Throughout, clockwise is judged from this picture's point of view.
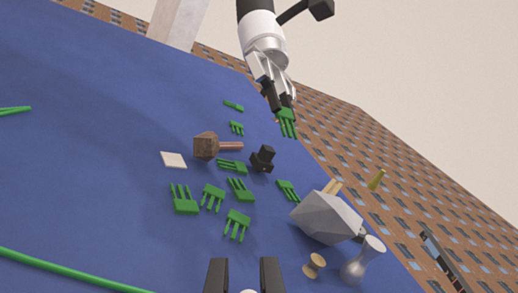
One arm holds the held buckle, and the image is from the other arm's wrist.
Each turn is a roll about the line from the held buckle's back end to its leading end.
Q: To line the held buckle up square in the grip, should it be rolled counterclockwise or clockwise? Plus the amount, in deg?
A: 18 deg clockwise
